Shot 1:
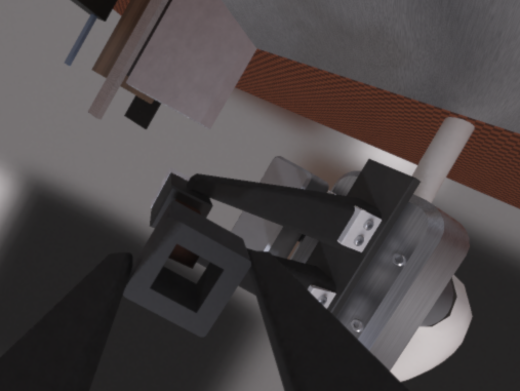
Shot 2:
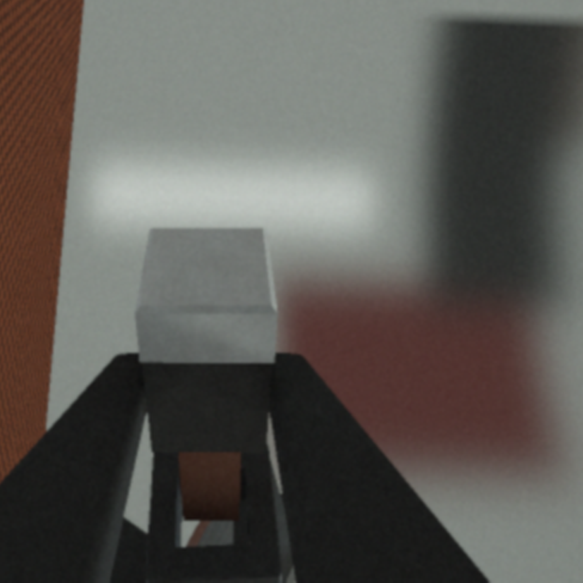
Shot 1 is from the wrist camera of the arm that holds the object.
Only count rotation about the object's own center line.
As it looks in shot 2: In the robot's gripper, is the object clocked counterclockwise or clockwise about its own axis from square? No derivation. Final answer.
counterclockwise
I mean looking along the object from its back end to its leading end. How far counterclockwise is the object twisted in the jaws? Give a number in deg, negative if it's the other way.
-31
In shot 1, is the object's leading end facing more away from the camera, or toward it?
away
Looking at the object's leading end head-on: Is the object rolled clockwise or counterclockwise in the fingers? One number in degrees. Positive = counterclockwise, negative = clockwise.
31
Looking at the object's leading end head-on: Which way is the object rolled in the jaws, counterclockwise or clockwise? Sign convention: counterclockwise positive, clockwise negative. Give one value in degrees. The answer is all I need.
31
